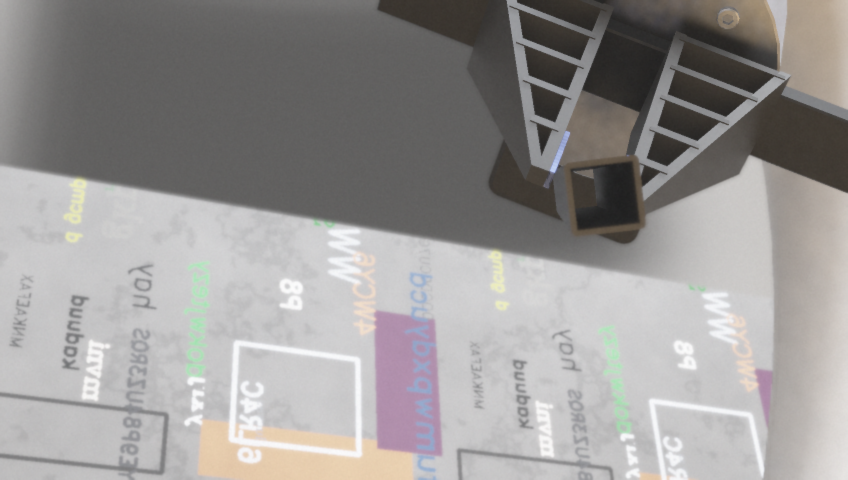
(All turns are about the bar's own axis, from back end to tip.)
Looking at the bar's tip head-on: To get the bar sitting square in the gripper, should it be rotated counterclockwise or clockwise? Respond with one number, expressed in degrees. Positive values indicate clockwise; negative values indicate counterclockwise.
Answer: +29
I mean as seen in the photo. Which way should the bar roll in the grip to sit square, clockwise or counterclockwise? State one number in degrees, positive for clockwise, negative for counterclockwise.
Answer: +29
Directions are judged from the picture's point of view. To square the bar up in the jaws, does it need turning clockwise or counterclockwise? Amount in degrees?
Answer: clockwise, 29°
